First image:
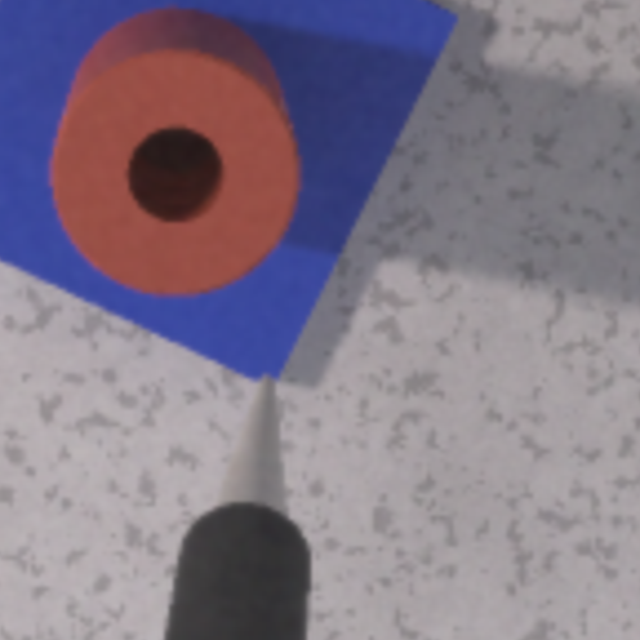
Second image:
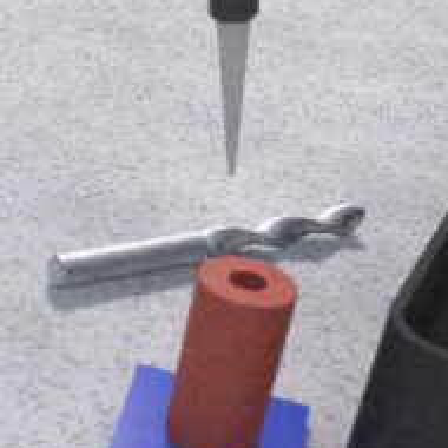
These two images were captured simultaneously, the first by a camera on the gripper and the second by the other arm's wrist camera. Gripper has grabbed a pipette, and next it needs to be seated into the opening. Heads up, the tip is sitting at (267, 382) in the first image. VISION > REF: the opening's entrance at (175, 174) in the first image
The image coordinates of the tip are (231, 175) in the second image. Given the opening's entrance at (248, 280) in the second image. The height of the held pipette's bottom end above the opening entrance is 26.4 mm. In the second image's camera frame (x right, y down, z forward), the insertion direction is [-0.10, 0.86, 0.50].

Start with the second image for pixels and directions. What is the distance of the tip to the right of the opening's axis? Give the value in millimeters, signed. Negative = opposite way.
-7.5
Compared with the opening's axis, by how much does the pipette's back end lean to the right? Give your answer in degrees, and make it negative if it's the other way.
-11
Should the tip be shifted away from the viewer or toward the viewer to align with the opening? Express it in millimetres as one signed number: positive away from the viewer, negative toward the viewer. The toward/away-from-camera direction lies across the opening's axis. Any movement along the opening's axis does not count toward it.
10.9
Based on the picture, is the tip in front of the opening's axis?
yes
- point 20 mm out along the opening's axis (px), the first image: (175, 214)
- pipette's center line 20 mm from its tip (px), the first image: (253, 496)
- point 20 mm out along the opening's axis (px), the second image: (269, 191)
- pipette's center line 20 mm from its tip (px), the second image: (232, 69)
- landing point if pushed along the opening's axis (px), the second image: (204, 298)
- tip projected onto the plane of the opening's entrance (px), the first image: (257, 312)
